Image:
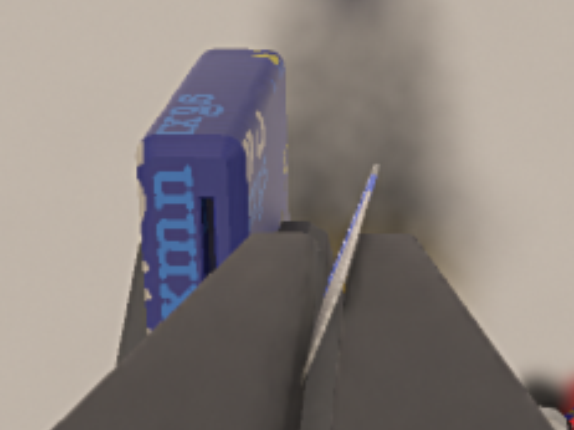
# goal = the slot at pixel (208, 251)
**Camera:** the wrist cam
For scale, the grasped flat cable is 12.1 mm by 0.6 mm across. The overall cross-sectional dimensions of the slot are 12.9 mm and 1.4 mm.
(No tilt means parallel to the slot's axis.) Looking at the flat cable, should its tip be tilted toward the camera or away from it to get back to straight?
toward
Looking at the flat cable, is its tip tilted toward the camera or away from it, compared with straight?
away
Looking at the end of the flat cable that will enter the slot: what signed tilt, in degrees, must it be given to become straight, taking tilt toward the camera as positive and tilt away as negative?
2.9°
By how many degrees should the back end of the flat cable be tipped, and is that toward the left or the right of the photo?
3.2°, toward the right.
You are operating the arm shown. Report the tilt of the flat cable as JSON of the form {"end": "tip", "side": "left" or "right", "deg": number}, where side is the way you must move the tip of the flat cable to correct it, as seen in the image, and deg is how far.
{"end": "tip", "side": "left", "deg": 3.2}
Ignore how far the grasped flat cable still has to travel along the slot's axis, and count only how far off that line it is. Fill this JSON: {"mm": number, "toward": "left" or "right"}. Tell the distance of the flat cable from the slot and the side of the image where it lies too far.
{"mm": 14.5, "toward": "right"}
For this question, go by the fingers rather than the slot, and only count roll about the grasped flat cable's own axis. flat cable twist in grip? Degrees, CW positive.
+21.2°
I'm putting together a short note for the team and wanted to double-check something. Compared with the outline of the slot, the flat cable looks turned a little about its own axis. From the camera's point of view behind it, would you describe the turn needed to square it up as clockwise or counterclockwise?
Counterclockwise
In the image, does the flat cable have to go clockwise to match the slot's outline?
No.
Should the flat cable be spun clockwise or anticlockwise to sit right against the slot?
anticlockwise
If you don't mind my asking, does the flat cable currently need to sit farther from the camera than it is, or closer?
farther
